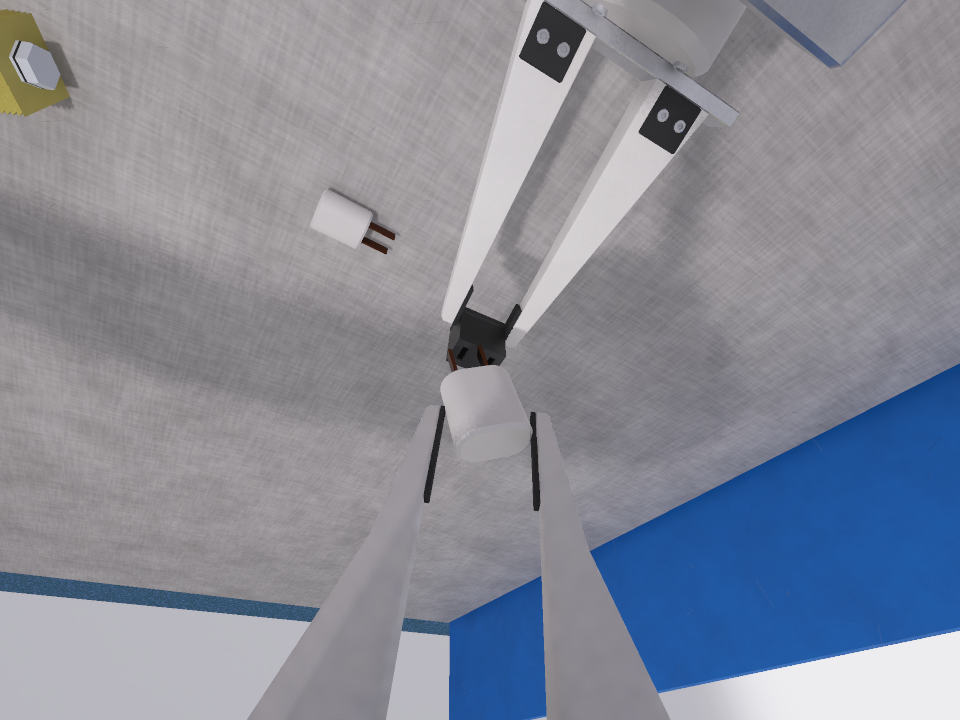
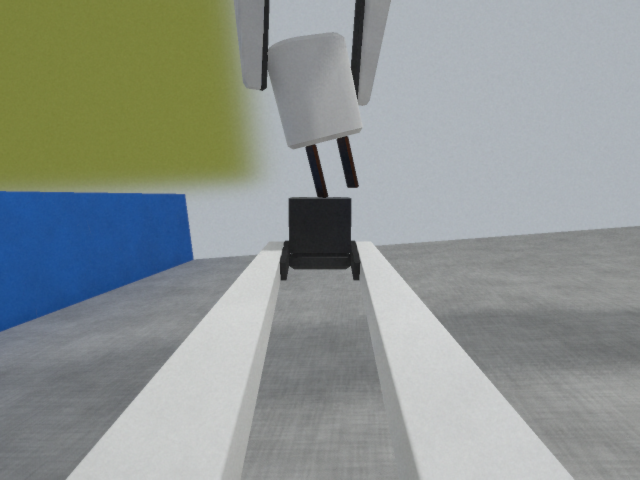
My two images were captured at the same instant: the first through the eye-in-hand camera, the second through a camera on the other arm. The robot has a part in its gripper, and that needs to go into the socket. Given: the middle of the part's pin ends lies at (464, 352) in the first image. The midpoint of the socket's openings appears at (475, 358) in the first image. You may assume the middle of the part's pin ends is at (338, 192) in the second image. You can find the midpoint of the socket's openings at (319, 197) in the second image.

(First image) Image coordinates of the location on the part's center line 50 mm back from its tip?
(495, 444)

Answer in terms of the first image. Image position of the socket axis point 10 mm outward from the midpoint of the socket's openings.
(474, 374)

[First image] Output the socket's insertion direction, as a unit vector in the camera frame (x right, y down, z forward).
[0.01, -0.65, 0.76]

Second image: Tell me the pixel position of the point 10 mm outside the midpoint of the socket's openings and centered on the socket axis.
(319, 170)

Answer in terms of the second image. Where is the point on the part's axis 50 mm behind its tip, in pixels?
(304, 44)

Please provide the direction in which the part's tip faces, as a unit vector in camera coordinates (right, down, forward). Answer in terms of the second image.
[0.24, 0.94, 0.26]

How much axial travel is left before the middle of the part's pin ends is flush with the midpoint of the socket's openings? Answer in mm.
2.0 mm

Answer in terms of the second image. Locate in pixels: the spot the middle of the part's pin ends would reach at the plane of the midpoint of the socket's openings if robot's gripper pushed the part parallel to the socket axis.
(338, 197)

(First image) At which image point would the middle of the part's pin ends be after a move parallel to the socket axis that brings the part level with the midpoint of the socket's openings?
(464, 349)

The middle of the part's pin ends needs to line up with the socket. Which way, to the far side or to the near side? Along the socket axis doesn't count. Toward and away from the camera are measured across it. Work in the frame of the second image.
far side

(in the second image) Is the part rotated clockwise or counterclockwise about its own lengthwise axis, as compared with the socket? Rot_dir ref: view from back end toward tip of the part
counterclockwise

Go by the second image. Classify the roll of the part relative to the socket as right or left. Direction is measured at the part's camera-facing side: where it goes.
right

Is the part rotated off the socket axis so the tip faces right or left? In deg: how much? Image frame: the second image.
right, 13.6°

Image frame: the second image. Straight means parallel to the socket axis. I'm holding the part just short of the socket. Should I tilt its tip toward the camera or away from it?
Toward the camera.
